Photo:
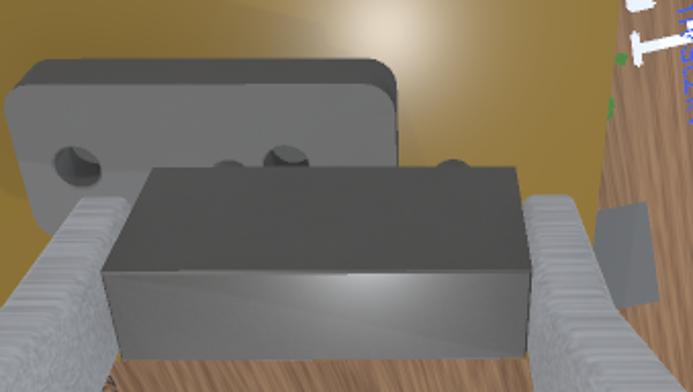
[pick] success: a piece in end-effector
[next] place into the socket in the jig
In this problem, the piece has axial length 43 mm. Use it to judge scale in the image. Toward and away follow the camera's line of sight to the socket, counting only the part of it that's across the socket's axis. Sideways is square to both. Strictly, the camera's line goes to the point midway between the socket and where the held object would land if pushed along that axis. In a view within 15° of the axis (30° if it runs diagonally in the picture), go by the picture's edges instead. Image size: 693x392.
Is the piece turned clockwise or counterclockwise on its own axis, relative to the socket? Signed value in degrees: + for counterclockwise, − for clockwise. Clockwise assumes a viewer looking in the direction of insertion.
0.0

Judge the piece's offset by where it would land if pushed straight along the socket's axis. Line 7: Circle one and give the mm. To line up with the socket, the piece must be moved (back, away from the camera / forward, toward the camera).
Back, away from the camera, 14.9 mm

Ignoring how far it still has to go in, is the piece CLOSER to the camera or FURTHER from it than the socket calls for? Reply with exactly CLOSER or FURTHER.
CLOSER

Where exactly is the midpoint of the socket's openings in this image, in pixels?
[181, 168]

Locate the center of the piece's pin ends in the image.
[342, 177]

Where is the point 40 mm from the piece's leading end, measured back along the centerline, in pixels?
[322, 304]

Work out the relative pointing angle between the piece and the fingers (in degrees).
0.0°

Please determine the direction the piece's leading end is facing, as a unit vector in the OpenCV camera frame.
[-0.01, -0.56, 0.83]

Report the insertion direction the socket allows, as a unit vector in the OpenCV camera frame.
[-0.01, -0.56, 0.83]

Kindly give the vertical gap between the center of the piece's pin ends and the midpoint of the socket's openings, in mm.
10.7 mm

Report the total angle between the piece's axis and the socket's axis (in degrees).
0.0°

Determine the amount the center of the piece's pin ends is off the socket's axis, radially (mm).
33.2 mm
